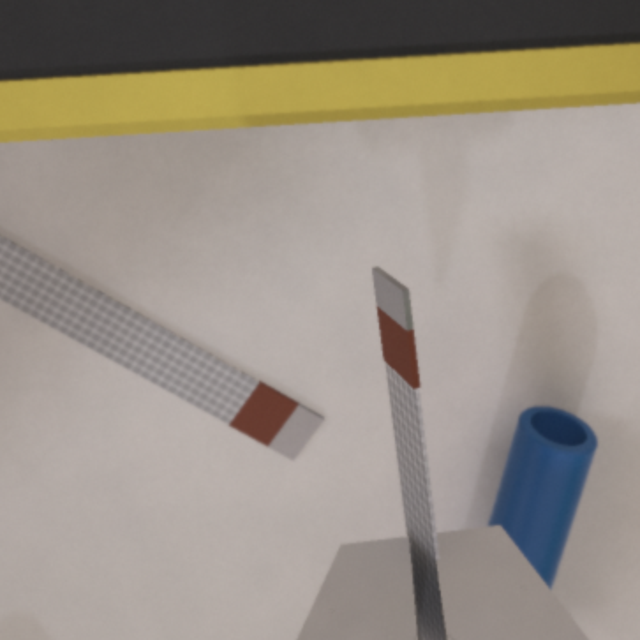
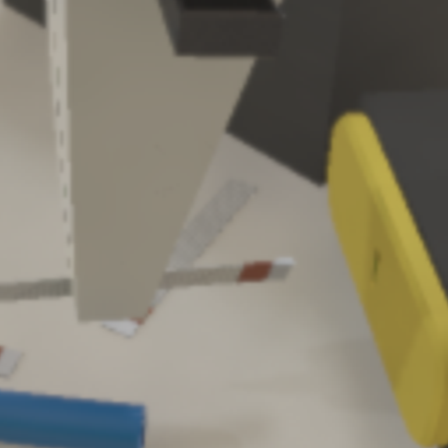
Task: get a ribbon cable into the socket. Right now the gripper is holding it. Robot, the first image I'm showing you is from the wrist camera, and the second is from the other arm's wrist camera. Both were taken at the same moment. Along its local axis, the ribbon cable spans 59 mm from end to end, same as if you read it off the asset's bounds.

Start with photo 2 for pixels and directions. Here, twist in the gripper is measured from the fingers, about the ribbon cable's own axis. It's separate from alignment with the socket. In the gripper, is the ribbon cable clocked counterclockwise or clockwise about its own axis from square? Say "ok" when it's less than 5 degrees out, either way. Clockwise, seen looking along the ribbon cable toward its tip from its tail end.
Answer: Clockwise
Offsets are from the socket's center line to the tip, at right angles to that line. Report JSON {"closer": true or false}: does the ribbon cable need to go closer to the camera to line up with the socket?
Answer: {"closer": false}
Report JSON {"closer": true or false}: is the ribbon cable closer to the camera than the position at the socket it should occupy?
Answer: {"closer": true}
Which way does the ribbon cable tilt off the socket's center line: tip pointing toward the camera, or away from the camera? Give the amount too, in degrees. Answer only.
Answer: Away, 5 degrees
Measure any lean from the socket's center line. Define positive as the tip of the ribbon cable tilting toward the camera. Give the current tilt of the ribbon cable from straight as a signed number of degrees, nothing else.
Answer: -5
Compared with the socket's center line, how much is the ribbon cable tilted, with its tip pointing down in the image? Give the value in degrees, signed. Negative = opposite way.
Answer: 0
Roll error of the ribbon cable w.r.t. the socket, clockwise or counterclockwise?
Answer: Clockwise
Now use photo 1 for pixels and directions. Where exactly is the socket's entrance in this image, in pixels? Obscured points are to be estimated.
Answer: [362, 86]
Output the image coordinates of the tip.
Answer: [389, 278]
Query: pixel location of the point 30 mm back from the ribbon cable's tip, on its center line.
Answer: [423, 549]
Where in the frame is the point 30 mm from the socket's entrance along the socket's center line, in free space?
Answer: [380, 372]
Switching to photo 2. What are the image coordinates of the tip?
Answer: [289, 269]
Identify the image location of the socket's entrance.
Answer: [375, 269]
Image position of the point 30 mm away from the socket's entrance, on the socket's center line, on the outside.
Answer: [226, 281]
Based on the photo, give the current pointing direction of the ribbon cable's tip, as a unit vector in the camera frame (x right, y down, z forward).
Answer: [0.94, -0.08, 0.35]
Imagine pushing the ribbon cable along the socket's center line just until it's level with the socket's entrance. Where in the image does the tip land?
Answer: [378, 262]
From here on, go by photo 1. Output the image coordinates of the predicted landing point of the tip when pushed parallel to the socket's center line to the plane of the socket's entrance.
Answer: [378, 93]
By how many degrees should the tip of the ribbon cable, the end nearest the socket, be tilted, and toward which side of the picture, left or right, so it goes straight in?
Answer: 3° to the right
